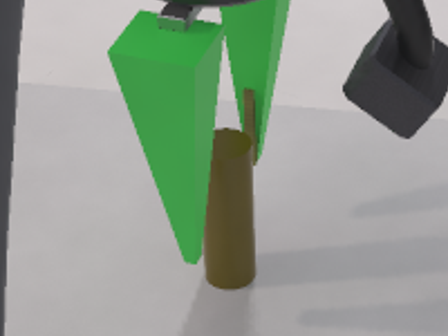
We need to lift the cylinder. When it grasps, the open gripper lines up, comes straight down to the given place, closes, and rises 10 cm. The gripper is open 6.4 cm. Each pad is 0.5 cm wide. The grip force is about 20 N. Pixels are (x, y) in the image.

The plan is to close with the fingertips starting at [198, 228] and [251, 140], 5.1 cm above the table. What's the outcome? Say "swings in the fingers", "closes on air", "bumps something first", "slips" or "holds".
holds
